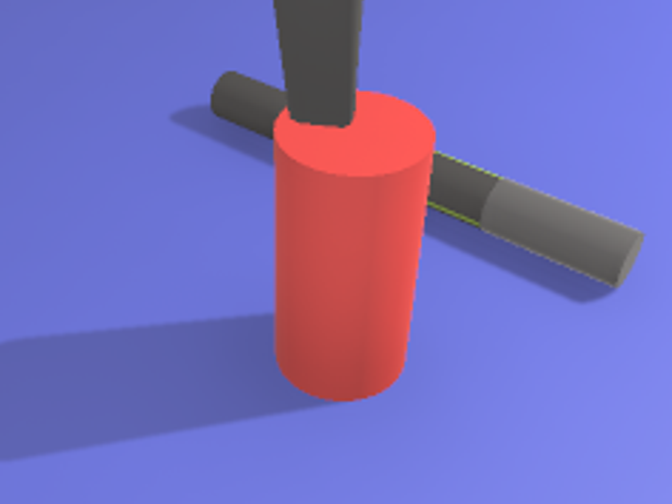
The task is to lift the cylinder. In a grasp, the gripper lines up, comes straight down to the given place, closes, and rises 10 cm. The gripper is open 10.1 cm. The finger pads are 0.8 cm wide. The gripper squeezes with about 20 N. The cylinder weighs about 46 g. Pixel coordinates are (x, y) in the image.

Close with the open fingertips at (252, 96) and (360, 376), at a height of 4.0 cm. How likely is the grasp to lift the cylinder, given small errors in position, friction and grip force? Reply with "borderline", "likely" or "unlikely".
borderline
